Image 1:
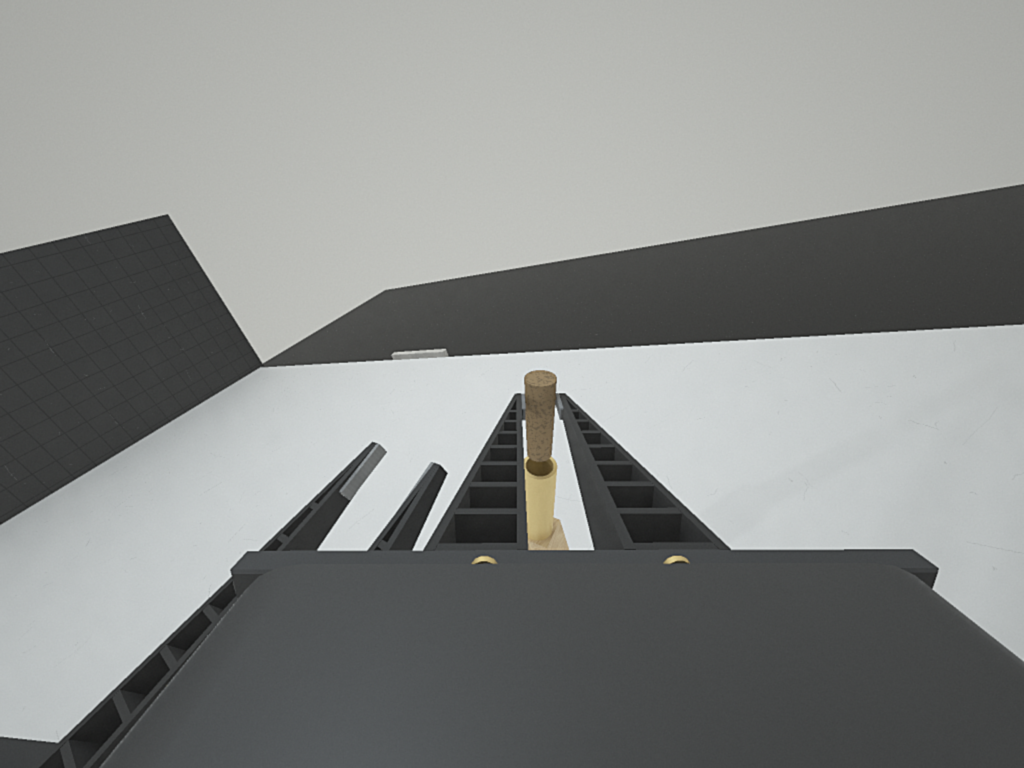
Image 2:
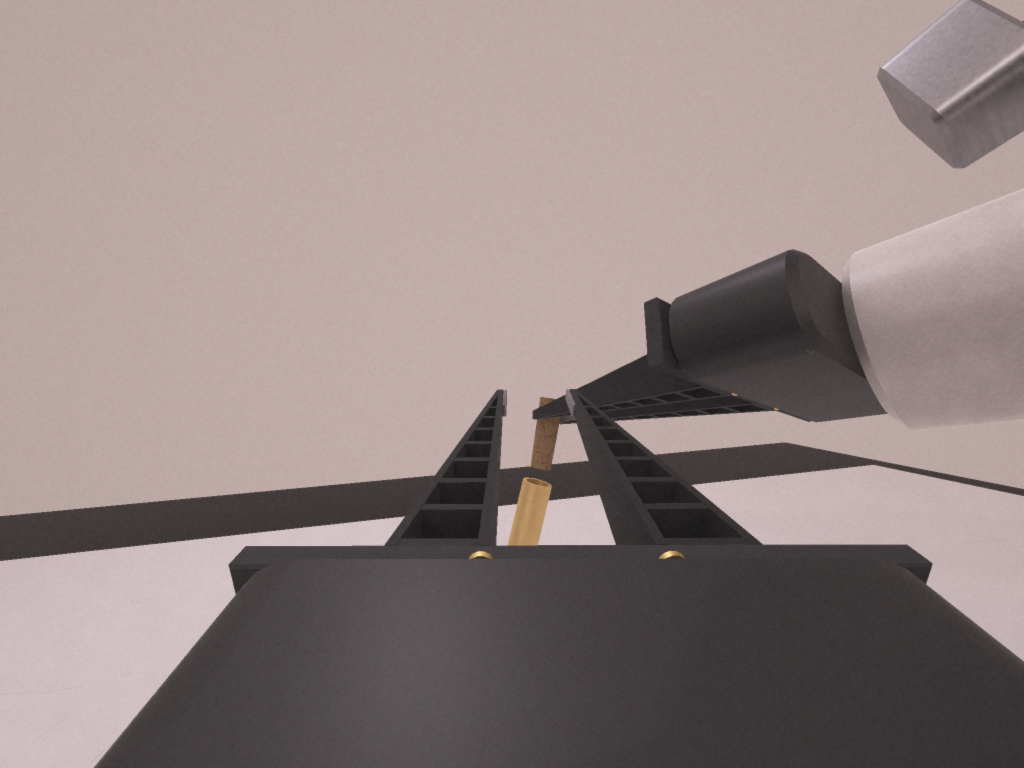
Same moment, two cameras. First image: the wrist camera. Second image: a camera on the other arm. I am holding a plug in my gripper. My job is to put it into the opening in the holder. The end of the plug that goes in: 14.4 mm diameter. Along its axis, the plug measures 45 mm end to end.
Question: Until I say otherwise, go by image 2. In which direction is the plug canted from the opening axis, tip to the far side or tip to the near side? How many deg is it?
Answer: Near side, 4°

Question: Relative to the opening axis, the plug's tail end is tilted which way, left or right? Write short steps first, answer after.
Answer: Tip at [540, 468]
30 mm back along its center line: [548, 422]
If it were straight, that would be at [551, 422]
The difference has a component of 3.3 px left
At about 1.55 px/mm, that's 3.3 / 1.55 = 2.1 mm
Its tail end leans asin(2.1 / 30) = 4° that way, so its tip points right
So: Left
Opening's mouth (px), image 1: [539, 465]
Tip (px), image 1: [539, 453]
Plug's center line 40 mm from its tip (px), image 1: [540, 387]
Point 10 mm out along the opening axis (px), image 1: [540, 452]
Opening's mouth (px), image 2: [537, 482]
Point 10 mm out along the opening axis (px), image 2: [541, 467]
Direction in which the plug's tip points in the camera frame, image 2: [-0.17, 0.98, -0.09]
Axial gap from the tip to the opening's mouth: 9.4 mm
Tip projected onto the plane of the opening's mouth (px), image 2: [537, 482]
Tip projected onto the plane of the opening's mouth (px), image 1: [538, 465]

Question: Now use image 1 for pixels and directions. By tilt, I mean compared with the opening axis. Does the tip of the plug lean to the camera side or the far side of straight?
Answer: It leans to the camera side, by 6°.
